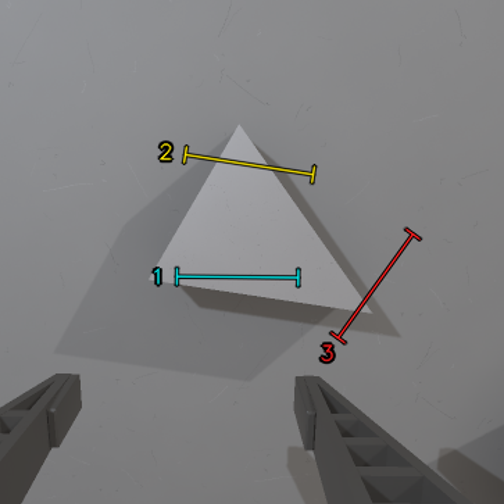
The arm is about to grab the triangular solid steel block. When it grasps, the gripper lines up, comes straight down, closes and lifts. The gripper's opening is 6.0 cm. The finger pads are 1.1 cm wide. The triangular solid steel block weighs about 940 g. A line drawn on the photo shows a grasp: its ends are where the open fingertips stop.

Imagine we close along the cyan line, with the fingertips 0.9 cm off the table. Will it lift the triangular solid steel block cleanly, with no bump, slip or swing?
No.
